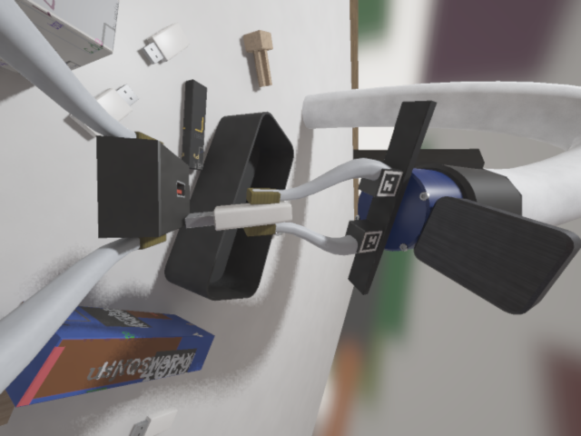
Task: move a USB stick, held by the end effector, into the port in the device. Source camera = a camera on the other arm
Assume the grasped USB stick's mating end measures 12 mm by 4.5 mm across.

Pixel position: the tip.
(187, 220)

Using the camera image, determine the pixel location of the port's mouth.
(181, 189)

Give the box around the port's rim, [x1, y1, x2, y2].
[176, 181, 184, 196]

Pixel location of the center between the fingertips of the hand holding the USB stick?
(246, 212)

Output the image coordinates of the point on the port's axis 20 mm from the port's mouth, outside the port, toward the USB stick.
(230, 190)

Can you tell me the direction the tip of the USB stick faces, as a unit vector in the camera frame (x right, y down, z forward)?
[-0.96, 0.10, -0.26]

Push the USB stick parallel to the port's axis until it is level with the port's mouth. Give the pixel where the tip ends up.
(184, 220)

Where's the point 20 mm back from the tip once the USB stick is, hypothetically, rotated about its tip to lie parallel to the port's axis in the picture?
(233, 220)

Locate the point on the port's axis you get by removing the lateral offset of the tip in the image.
(184, 189)

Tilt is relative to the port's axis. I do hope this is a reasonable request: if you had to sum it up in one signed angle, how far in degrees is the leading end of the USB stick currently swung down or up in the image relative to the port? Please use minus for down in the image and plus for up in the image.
-6°

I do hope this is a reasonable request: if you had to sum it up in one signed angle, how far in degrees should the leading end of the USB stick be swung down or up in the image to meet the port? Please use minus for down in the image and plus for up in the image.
+6°

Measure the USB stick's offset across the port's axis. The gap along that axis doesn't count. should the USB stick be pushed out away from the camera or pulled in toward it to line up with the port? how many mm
pulled in toward the camera, 6.7 mm

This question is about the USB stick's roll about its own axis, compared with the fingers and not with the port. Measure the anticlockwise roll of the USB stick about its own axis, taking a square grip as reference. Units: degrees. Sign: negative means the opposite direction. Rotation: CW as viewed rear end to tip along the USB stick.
-14

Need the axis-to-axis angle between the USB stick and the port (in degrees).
6
